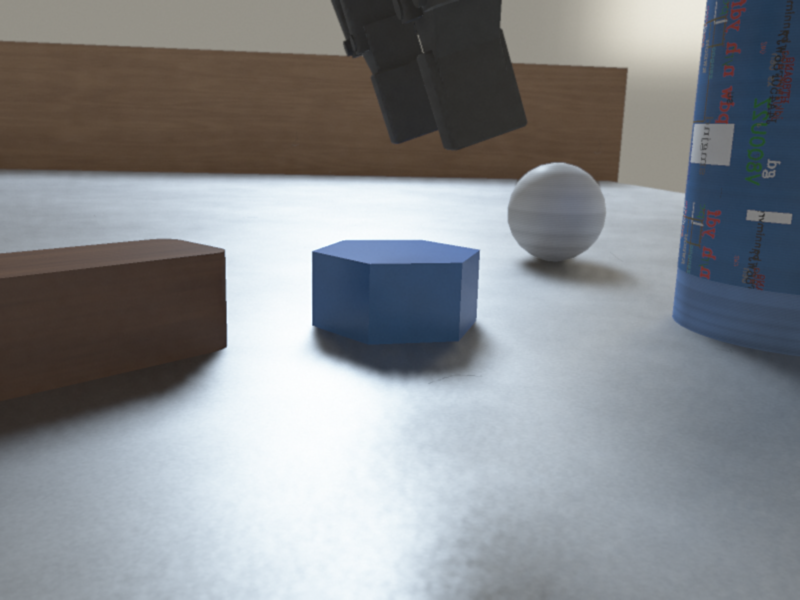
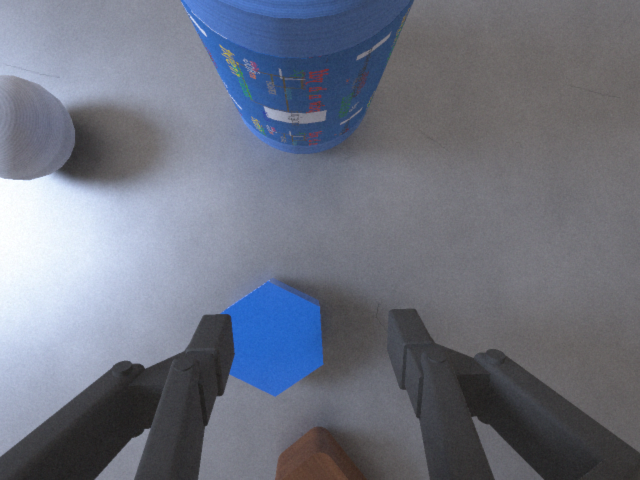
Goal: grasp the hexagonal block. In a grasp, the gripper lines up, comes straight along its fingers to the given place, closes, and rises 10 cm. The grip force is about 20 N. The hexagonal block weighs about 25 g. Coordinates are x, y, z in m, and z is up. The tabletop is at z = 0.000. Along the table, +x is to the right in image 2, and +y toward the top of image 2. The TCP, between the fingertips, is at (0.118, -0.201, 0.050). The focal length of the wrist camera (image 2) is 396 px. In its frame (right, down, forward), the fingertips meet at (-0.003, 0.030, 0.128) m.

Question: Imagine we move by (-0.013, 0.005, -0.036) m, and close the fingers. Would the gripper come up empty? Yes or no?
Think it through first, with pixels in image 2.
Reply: Open fingertips: (217, 304) and (338, 300)
Their height above the table: 0.014 m
Way in: clear.
The fingers overlap it by 0.008 m from their tips.
Width at the pads: 0.039 m
Once gripped, the pads press on it head-on.
Weight: about 25 g
Center of mass: (274, 333)
The pads can hold that.
Answer: No
